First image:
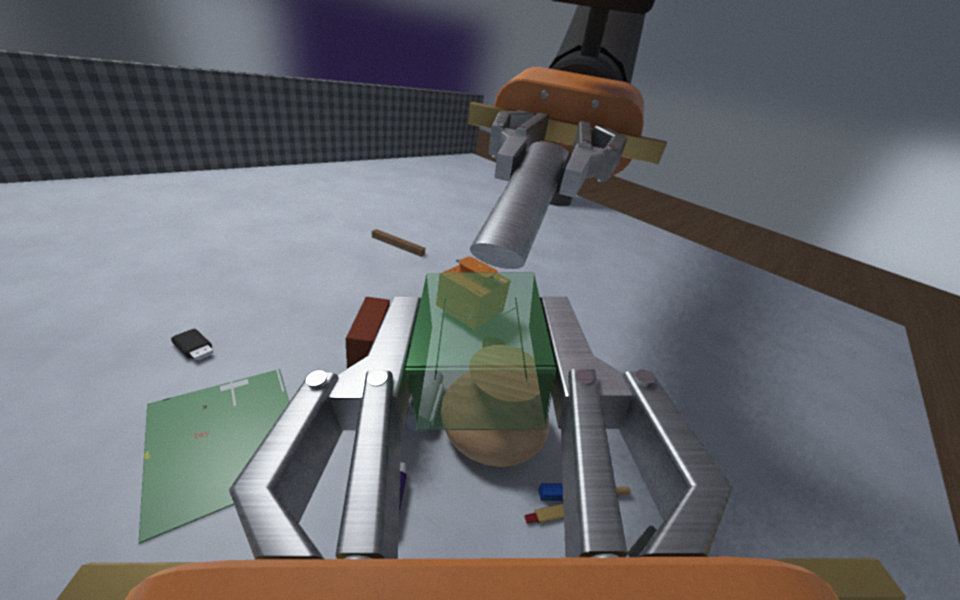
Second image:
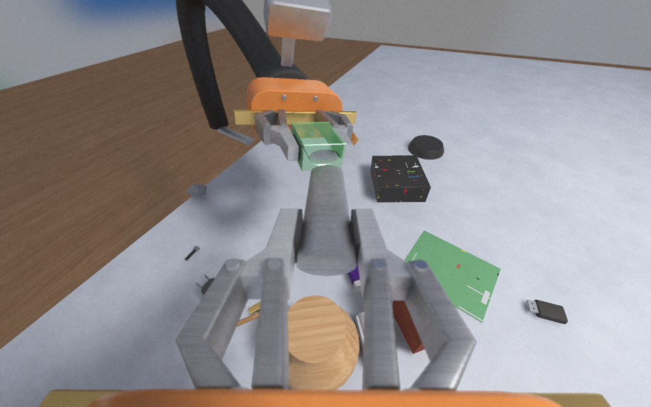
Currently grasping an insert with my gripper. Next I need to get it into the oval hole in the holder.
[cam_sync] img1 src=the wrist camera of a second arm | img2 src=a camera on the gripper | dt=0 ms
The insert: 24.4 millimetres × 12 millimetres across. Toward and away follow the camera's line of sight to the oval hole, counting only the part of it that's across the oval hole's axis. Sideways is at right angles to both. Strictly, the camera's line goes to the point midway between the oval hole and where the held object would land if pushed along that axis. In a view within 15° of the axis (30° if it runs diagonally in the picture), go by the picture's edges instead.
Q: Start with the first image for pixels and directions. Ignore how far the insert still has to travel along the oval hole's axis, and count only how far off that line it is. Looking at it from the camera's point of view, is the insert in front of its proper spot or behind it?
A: front

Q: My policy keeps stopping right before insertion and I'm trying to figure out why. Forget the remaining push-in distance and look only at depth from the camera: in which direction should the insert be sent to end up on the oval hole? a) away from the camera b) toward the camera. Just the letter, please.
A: a

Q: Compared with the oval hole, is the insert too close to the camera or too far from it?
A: Too close

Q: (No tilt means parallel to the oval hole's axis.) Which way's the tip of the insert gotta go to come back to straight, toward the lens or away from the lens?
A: Toward

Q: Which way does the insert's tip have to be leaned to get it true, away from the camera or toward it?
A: Toward

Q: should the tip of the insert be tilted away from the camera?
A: no

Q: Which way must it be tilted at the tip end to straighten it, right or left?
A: right

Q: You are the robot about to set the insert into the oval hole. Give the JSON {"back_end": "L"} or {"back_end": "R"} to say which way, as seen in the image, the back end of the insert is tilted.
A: {"back_end": "R"}

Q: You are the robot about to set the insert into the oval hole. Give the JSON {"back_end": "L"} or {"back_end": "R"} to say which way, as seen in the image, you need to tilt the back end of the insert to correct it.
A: {"back_end": "L"}

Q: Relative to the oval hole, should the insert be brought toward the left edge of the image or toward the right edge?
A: It should be brought toward the left edge.
